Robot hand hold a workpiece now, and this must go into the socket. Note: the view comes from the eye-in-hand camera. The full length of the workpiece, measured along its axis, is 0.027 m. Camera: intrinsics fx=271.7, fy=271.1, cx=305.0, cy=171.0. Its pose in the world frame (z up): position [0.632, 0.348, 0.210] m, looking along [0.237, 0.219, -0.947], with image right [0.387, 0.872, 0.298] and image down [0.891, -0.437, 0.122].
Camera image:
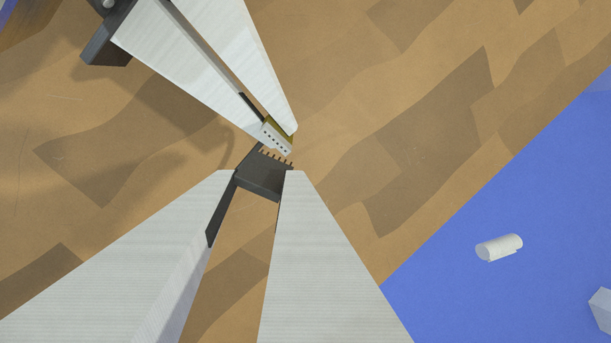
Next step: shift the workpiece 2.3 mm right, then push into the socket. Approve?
No. That move goes the wrong way. Tilt the workpiece's rear end 9° right, pivoting on its leading end. Roll it 25° clockwise, as seen from its rear end. Move the workpiece 2.3 mm left. Then push it straight in.
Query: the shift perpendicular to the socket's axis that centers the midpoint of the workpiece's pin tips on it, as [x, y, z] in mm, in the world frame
[-1.2, -1.9, -0.6]
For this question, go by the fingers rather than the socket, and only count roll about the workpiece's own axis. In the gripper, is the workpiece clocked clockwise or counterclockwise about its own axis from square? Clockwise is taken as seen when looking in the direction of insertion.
clockwise
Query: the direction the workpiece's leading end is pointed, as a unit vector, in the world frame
[-0.13, 0.52, -0.84]
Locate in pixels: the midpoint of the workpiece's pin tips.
x=277, y=156
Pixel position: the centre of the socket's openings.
x=275, y=142
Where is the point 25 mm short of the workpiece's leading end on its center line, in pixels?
x=258, y=186
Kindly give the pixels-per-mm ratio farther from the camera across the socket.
2.0
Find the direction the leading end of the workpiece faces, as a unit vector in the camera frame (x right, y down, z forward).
[0.15, -0.44, 0.88]
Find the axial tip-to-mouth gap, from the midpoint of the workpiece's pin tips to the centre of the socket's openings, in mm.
14.5 mm
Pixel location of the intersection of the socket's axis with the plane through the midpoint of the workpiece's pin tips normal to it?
x=271, y=155
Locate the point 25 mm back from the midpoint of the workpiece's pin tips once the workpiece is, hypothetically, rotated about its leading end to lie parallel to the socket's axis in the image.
x=270, y=188
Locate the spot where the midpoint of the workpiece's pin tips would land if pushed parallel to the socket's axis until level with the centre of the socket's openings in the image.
x=280, y=142
